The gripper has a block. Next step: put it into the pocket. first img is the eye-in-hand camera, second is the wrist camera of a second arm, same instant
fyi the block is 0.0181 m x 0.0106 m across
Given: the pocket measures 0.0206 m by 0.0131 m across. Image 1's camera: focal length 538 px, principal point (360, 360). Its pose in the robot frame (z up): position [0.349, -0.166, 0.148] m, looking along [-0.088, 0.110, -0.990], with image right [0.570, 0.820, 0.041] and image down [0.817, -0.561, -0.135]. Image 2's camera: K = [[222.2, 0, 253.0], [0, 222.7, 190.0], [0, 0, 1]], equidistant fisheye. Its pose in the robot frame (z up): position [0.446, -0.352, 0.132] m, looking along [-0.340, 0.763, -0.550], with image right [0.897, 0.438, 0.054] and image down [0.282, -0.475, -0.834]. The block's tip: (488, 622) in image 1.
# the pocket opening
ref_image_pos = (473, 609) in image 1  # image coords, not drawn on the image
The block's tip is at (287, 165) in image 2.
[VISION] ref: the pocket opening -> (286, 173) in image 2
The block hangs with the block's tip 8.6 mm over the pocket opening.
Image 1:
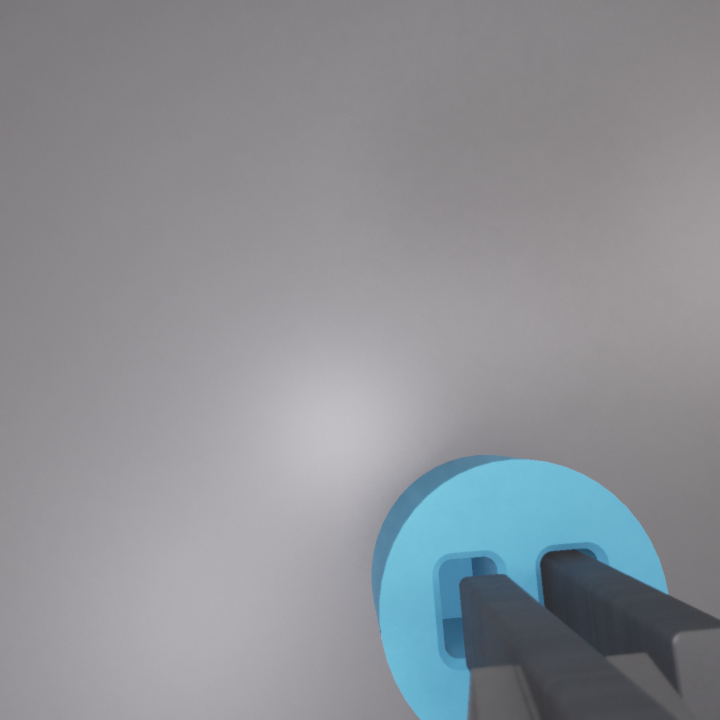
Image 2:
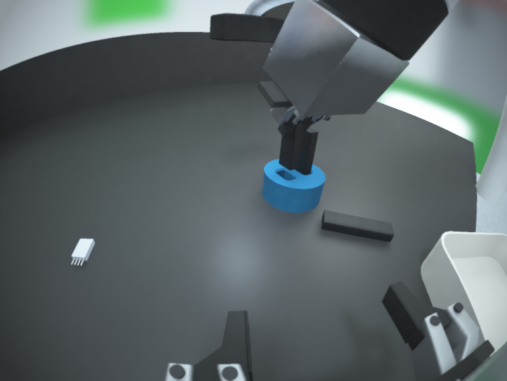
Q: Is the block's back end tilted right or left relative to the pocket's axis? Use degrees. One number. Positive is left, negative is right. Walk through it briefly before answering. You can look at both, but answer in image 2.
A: Leading end at (287, 165)
30 mm back along its center line: (291, 137)
If it were straight, that would be at (291, 137)
The difference has a component of 0.0 px left
At about 1.09 px/mm, that's 0.0 / 1.09 = 0.0 mm
Its back end leans asin(0.0 / 30) = 0° that way
Final answer: 0

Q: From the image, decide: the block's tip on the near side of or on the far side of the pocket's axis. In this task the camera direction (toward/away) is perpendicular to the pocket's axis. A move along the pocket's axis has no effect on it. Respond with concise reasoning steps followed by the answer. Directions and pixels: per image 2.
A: Image 2: leading end at (287, 165), pocket at (286, 173)
Image 1: leading end at (488, 622), pocket at (473, 609)
Let g be the gap along the axis, d the offset away from image 2's camera, and s the offset to the right in image 2
s ≈ 0.5 mm
In image 2 it looks 8.0 mm out along the axis: 0.88 g + 0.47 d = 8.0
In image 1 it looks 0.9 mm across the axis (right is positive): 0.98 d + 0.2 s = 0.9
Solving: g = 8.7 mm, d = 0.8 mm
Final answer: far side

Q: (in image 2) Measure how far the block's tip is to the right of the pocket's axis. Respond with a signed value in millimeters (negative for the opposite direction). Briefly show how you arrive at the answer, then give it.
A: Leading end at (287, 165), pocket at (286, 173)
Gap along the axis ≈ 8.6 mm
Pushed straight in, it lands at (286, 173)
Its miss has a component of 0.5 px right
Scale that way ≈ 1.0 px/mm
Offset = 0.5 / 1.0 = 0.5 mm
Final answer: 0.5
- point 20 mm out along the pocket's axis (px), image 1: (501, 645)
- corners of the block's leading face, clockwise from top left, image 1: (457, 576), (509, 572), (519, 667), (466, 672)
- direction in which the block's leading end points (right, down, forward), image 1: [-0.04, 0.14, 0.99]
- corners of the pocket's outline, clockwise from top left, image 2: (274, 170), (284, 168), (297, 177), (287, 180)
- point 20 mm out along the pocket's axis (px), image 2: (288, 155)
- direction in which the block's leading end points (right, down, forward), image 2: [-0.05, 0.83, 0.55]
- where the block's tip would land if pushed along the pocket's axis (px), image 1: (477, 608)
